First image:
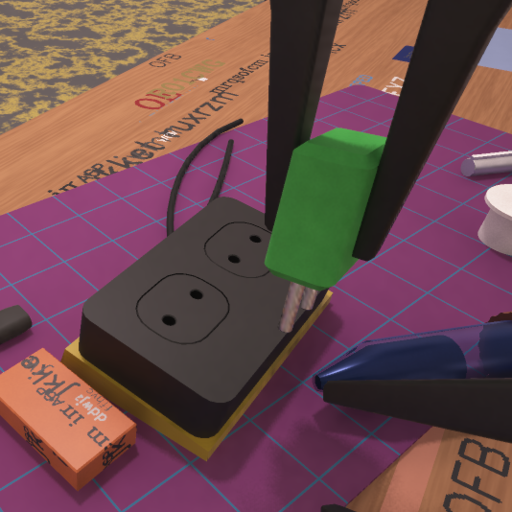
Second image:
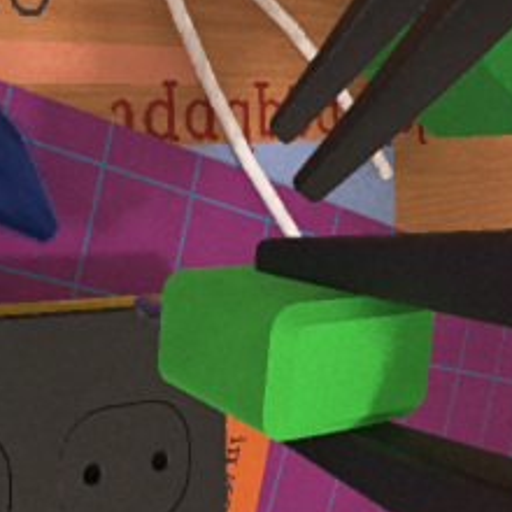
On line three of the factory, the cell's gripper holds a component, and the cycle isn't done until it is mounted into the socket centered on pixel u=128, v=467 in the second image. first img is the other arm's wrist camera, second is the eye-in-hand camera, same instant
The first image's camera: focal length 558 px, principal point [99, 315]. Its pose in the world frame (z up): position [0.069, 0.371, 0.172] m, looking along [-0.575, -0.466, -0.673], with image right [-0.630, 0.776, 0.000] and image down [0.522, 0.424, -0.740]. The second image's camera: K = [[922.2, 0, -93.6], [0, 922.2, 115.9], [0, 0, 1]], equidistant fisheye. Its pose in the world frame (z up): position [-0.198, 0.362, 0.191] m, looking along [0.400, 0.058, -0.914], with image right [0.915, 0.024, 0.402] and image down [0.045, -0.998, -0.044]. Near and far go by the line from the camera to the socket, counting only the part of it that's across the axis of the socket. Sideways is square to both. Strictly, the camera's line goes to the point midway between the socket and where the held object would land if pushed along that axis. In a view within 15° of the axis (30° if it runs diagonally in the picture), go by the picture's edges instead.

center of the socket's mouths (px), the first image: [183, 306]
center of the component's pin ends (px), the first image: [295, 318]
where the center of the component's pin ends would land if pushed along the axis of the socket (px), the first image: [273, 359]
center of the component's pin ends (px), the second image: [183, 300]
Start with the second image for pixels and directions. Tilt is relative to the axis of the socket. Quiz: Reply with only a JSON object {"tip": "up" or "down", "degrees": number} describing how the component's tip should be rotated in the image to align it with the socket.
{"tip": "down", "degrees": 12.4}
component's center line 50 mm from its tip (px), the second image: [337, 357]
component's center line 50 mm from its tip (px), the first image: [342, 166]
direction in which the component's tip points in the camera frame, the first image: [-0.08, 0.85, 0.52]
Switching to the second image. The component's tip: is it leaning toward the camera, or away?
away
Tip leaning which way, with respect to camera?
Away from the camera.
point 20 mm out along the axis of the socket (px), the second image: [186, 481]
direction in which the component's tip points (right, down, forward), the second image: [-0.22, 0.00, 0.98]
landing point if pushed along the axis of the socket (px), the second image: [120, 301]
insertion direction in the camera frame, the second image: [-0.40, 0.17, 0.90]
